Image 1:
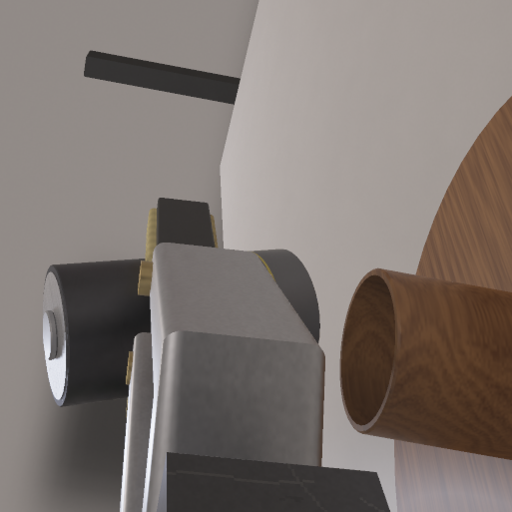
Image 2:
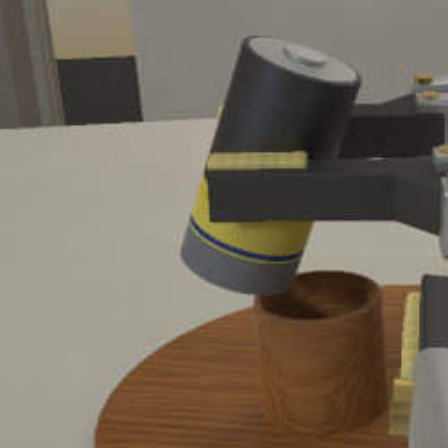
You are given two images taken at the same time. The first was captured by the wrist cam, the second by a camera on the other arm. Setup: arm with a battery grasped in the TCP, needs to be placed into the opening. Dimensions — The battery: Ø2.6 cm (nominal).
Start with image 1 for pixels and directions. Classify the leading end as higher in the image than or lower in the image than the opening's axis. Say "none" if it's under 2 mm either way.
higher

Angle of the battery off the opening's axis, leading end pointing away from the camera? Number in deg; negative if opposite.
16

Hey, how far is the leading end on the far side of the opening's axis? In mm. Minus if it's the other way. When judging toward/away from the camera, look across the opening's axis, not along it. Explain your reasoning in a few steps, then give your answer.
Image 1: leading end at [287, 310], opening at [365, 348]
Image 2: leading end at [237, 266], opening at [317, 294]
Let g be the gap along the axis, d the offset away from image 1's camera, and s the offset downward in image 1
s ≈ -4.5 mm
In image 1 it looks 16.5 mm out along the axis: 0.94 g + 0.34 d + 0.01 s = 16.5
In image 2 it looks -17.4 mm across the axis (right is positive): -0.83 d + 0.55 s = -17.4
Solving: g = 11.1 mm, d = 18.0 mm
=> 18.0
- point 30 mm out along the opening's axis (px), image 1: [207, 319]
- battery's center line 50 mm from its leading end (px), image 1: [53, 334]
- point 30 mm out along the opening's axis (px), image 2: [308, 172]
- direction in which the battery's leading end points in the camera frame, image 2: [-0.33, 0.88, 0.34]
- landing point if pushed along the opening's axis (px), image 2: [241, 311]
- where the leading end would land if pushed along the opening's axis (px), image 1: [339, 319]
